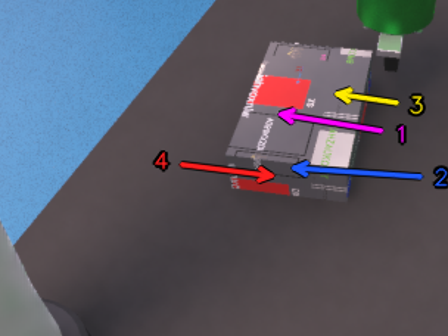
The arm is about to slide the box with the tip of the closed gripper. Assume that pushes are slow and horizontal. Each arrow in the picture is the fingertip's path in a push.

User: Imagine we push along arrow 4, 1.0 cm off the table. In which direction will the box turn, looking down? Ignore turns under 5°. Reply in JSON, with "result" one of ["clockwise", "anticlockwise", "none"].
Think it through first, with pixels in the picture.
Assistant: The push goes from (182, 164) to (271, 175).
In the picture, it goes mostly right.
The center of mass is at (306, 115). Projected to the push's height, it's at (306, 123).
The push's line passes below the center of mass.
Pushing right, below the center of mass, turns it counterclockwise.
Answer: {"result": "anticlockwise"}
